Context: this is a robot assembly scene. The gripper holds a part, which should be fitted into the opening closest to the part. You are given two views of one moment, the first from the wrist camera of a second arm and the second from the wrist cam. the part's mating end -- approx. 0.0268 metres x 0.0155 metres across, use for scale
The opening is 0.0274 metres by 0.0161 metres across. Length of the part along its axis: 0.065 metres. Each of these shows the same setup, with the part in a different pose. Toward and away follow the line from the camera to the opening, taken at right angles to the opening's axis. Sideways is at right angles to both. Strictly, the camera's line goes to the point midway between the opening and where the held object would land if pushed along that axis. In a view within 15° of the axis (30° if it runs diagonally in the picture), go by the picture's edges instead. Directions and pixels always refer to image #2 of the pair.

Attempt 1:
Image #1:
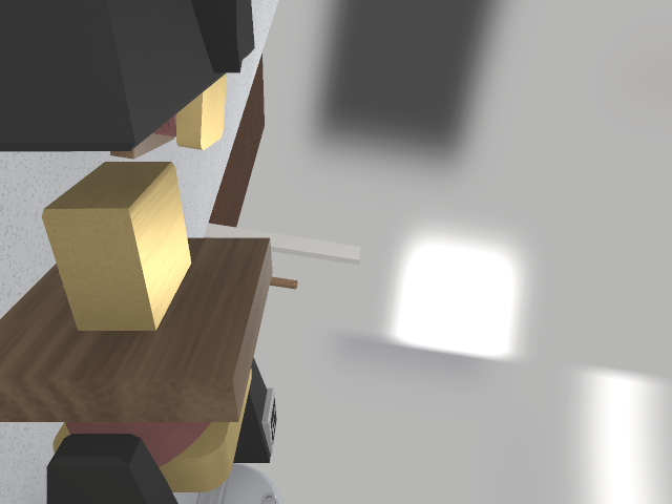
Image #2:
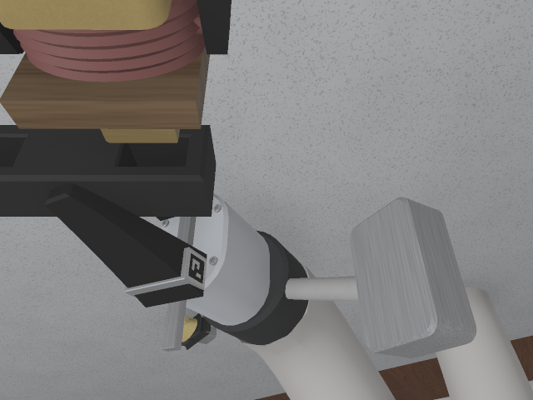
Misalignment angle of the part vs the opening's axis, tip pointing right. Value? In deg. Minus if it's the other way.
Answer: 0
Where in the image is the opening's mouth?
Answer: (154, 150)
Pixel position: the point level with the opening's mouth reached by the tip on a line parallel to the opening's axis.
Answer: (154, 150)

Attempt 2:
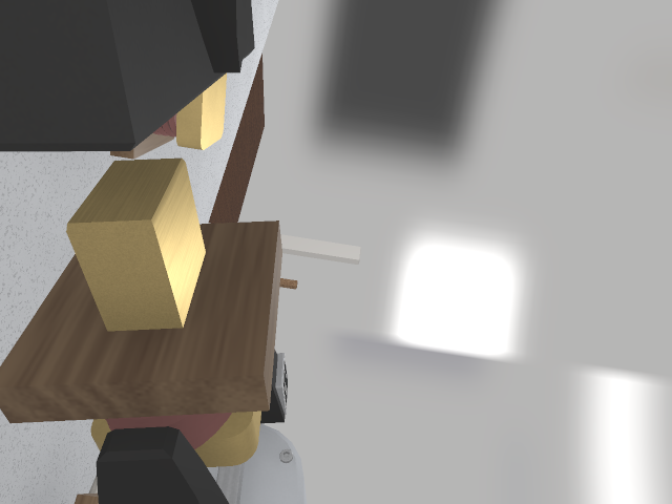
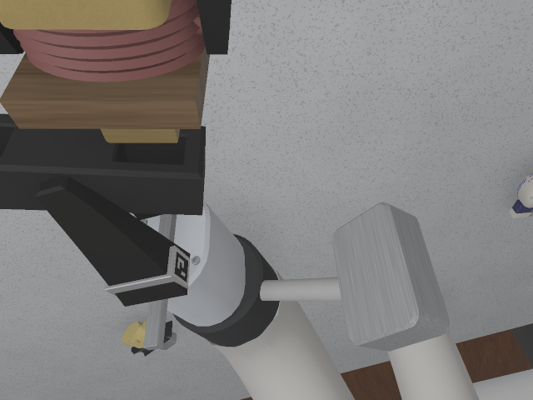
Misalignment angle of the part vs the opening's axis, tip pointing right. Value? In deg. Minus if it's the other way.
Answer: 7
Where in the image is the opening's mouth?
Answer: (151, 147)
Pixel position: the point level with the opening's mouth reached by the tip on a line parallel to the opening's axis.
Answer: (150, 152)

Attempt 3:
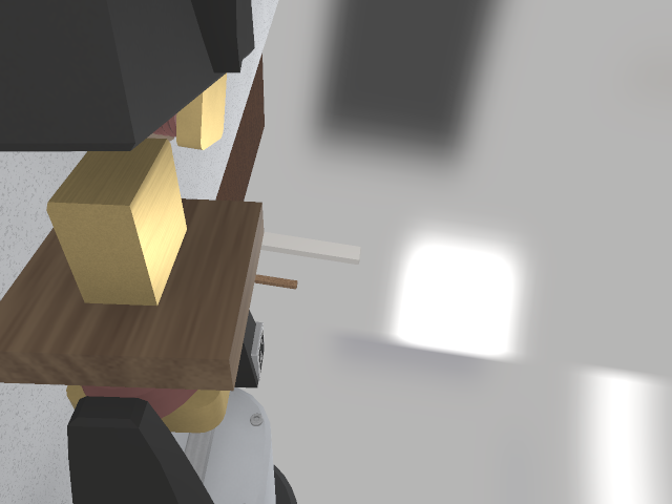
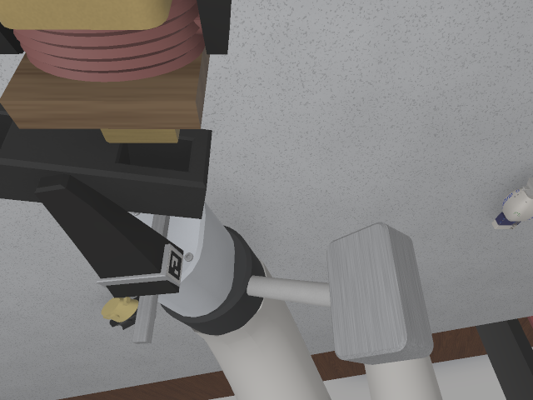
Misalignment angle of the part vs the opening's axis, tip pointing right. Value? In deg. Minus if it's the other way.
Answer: 11
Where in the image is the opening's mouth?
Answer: (156, 149)
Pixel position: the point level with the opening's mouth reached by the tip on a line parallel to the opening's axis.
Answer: (147, 145)
